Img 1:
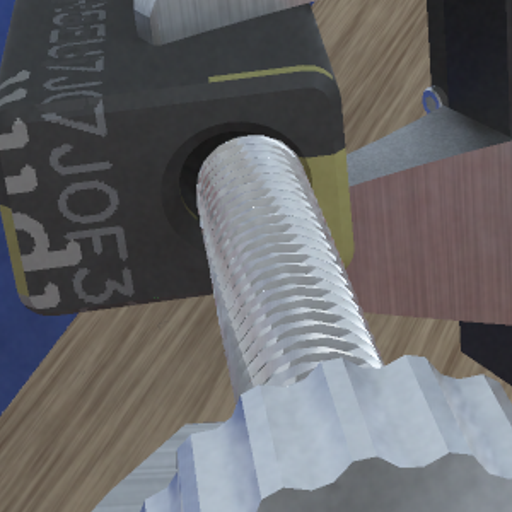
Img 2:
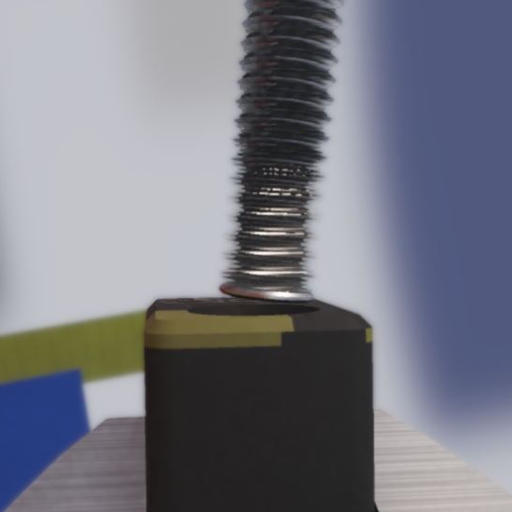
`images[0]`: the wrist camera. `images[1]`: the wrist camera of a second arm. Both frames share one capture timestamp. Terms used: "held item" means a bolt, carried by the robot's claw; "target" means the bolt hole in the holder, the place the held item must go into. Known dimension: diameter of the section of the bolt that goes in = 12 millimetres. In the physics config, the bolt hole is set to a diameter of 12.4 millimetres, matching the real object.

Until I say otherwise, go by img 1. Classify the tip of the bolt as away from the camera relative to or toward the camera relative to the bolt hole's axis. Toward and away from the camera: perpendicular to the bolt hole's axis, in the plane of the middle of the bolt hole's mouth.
toward

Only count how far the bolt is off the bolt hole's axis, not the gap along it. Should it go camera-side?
No.

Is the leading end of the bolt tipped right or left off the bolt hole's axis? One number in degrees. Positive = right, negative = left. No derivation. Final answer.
-2

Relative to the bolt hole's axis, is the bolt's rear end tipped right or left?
right

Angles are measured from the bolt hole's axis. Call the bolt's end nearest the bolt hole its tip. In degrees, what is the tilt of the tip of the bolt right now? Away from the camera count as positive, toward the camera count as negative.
+6°

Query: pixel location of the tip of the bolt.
[250, 185]

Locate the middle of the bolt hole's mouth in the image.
[237, 191]

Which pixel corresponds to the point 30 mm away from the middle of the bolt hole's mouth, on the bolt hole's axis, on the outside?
[259, 342]

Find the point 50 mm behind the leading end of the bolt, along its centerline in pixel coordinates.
[319, 418]

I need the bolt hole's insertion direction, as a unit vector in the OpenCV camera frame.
[-0.12, -0.43, 0.89]

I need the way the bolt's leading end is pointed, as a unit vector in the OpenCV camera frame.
[-0.15, -0.33, 0.93]

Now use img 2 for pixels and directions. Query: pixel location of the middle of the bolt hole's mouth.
[253, 309]

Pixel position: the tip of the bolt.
[265, 296]

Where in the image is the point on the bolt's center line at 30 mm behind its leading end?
[290, 44]

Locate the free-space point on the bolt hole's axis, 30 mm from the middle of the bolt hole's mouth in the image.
[249, 61]

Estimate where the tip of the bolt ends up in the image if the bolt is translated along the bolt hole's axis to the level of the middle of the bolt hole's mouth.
[265, 310]

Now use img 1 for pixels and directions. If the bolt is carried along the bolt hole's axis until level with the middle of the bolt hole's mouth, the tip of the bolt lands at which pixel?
[249, 178]

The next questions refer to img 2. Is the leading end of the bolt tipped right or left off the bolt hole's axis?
left
